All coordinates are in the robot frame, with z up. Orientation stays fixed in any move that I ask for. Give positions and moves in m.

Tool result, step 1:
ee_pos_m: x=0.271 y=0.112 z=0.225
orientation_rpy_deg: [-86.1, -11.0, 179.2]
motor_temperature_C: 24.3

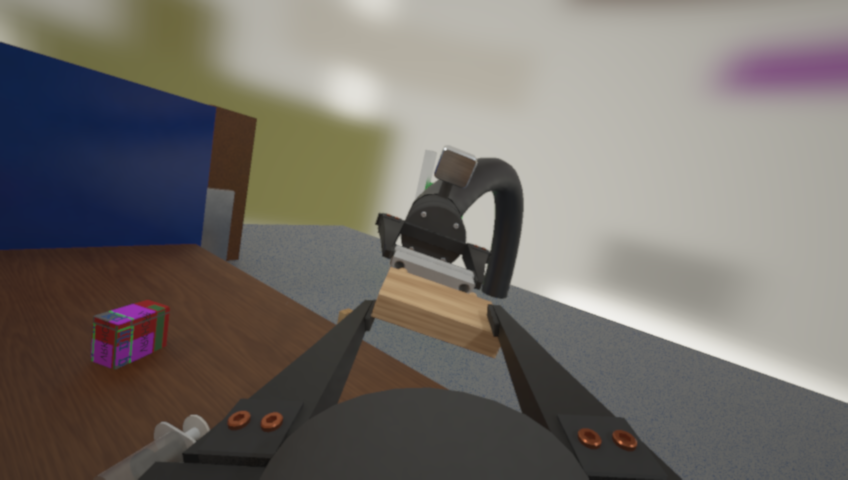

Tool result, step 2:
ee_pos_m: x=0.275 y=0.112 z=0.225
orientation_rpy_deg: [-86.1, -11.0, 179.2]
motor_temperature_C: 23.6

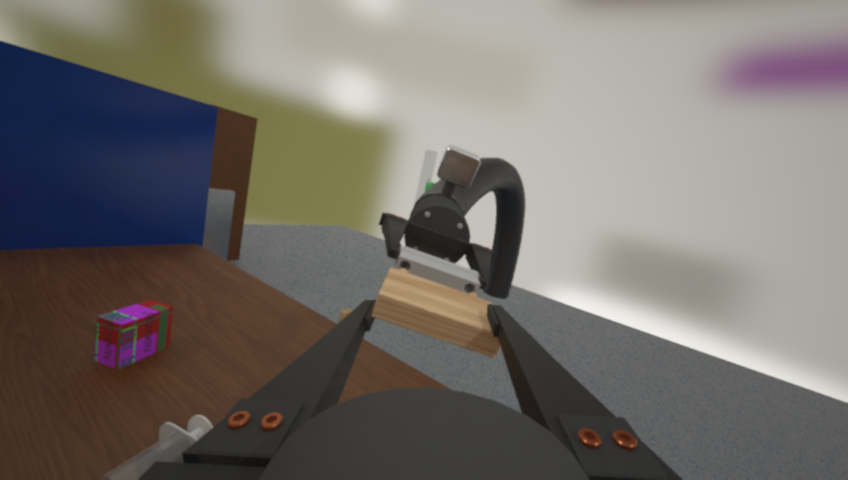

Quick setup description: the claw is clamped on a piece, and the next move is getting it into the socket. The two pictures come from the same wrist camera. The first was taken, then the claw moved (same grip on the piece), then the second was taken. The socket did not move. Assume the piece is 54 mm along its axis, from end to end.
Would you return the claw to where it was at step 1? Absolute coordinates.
x=0.271 y=0.112 z=0.225

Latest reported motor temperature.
23.6 C
